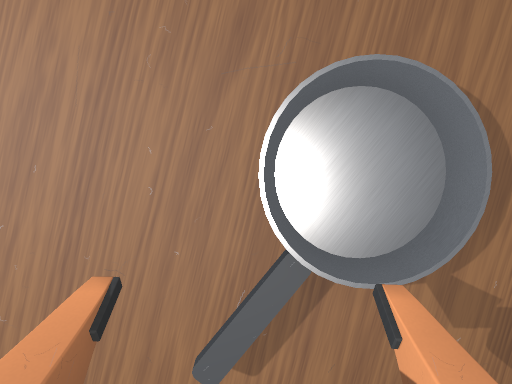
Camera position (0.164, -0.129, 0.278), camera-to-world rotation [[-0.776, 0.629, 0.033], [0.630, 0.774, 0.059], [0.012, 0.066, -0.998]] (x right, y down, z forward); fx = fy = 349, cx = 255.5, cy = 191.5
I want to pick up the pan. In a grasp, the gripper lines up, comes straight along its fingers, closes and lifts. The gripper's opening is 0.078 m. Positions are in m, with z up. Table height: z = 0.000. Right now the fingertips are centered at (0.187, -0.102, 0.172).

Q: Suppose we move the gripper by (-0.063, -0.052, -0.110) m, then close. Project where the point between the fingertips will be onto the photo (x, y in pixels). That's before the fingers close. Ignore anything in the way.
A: (276, 95)

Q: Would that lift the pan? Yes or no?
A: No

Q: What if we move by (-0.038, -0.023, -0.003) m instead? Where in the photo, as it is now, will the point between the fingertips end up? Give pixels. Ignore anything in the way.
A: (295, 149)

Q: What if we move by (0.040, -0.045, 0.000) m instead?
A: (51, 254)

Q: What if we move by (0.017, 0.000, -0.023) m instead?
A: (213, 292)
